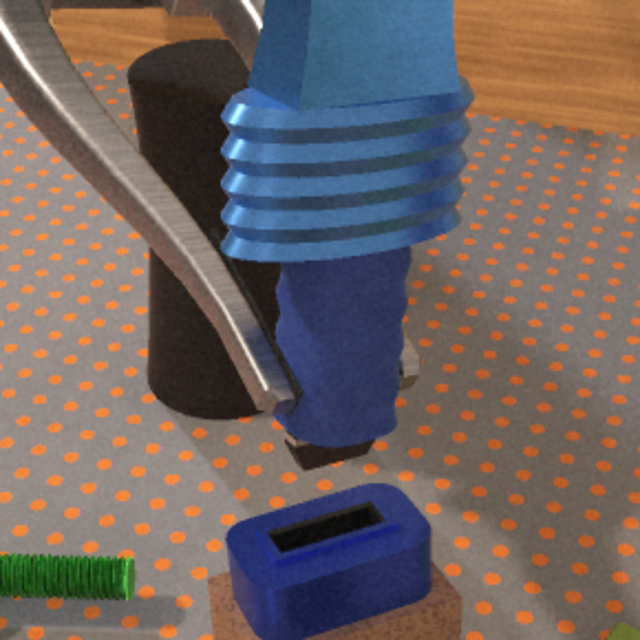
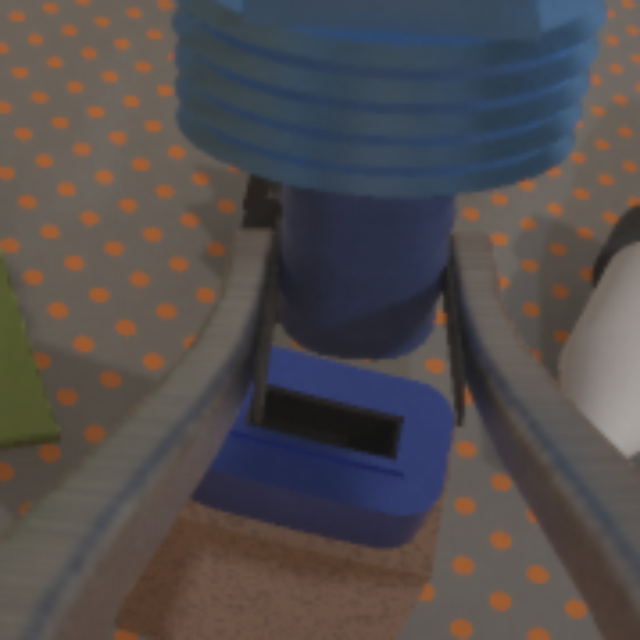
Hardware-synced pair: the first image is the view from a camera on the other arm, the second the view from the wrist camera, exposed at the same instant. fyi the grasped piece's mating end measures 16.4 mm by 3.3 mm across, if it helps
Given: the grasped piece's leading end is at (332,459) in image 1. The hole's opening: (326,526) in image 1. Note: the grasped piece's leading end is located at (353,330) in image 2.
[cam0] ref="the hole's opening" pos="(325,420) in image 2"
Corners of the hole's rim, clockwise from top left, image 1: (271,532), (368,503), (381,520), (282,550)
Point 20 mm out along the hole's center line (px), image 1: (319,430)
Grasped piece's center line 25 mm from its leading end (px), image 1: (340,319)
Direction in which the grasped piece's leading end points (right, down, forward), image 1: [-0.04, 0.85, 0.53]
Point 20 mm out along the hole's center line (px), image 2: (353,347)
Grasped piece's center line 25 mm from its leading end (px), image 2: (367,211)
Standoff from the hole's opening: 0.0168 m
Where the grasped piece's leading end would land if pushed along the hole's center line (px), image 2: (330,392)
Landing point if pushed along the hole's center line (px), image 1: (338,540)
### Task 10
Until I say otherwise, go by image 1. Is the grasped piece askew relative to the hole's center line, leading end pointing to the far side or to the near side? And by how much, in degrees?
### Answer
3° to the near side
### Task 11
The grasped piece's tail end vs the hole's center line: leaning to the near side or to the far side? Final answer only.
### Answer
Far side
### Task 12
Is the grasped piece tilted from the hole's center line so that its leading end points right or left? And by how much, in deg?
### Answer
6° left
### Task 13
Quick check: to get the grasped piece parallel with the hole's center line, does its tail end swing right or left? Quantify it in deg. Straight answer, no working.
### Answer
6° left
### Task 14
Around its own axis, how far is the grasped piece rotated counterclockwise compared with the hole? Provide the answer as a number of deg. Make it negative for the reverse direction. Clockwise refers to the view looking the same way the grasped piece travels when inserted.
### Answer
9
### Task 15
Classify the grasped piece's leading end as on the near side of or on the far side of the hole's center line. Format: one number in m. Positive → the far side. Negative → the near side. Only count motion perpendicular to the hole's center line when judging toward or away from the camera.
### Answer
-0.0042
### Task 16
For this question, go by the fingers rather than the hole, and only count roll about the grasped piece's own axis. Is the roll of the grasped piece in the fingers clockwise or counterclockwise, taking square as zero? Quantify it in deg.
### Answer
1° clockwise
